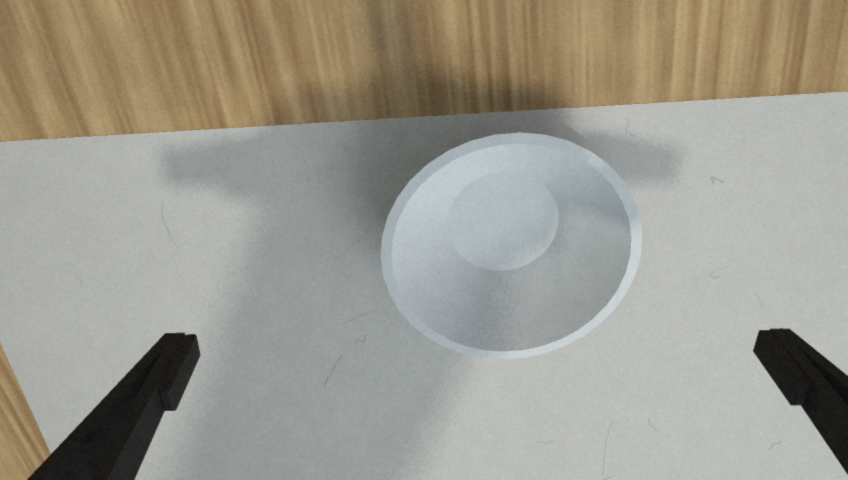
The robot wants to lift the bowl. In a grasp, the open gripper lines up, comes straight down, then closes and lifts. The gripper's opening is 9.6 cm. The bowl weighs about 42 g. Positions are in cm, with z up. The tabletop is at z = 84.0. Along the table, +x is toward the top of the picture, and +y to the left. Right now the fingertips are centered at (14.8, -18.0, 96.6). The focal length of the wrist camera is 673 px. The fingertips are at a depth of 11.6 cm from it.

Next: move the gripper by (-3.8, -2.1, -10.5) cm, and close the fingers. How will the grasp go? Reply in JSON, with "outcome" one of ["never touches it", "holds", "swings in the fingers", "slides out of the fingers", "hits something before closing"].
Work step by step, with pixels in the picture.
Open fingertips: (369, 240) and (654, 238)
Their height above the table: 2.1 cm
Way in: clear.
The fingers overlap it by 0.7 cm from their tips.
Width at the pads: 8.3 cm
Once gripped, the pads press on it head-on.
Weight: about 42 g
Center of mass: (505, 234), 0.3 cm horizontally from the middle of where it's gripped
The pads can hold that.
Answer: {"outcome": "holds"}
